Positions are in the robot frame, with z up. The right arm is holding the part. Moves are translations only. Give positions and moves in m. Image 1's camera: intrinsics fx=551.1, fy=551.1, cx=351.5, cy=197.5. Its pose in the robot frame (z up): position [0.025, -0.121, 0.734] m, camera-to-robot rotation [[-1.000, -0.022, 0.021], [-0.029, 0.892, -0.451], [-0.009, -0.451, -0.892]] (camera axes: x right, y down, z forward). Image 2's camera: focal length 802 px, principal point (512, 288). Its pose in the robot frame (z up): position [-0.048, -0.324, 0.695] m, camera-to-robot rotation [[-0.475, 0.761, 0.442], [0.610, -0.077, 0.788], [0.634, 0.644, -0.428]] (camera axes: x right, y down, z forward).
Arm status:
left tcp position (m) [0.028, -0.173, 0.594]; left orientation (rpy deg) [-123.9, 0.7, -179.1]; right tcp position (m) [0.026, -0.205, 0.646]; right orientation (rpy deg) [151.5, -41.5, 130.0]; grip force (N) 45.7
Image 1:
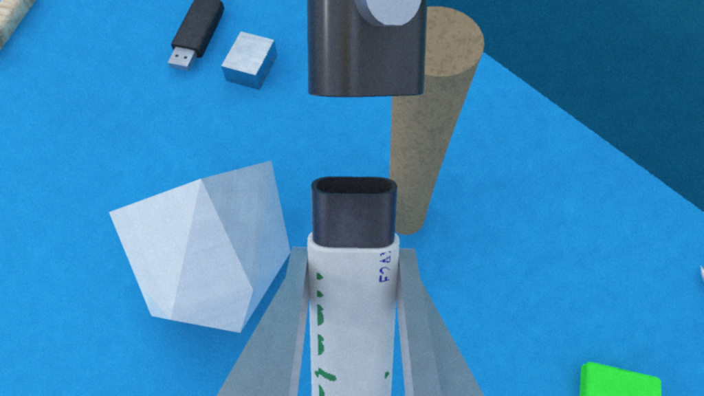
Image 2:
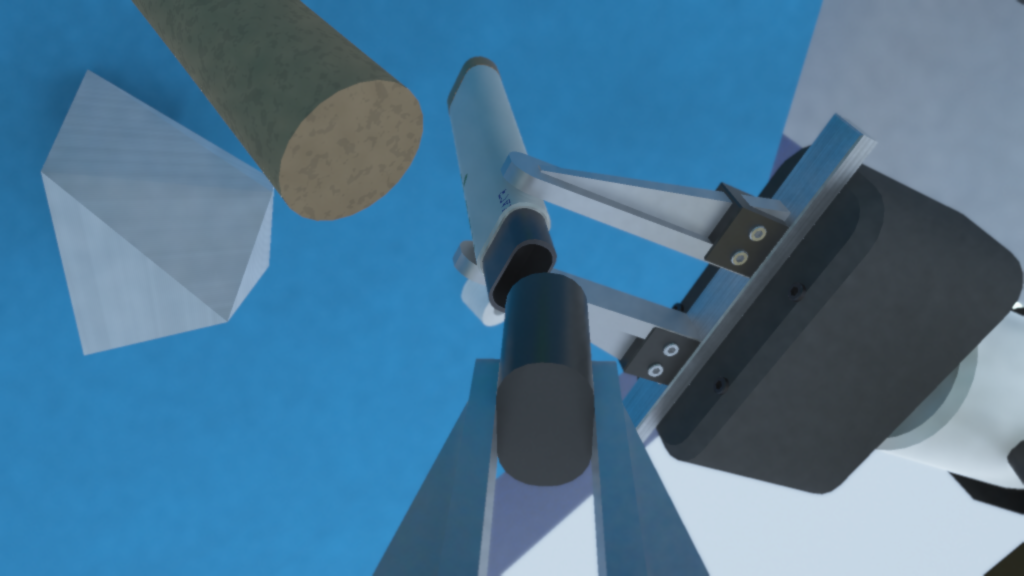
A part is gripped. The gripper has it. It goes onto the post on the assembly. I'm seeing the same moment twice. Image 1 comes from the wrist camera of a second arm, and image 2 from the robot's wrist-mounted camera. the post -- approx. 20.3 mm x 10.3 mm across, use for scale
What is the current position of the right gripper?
[0.026, -0.205, 0.646]
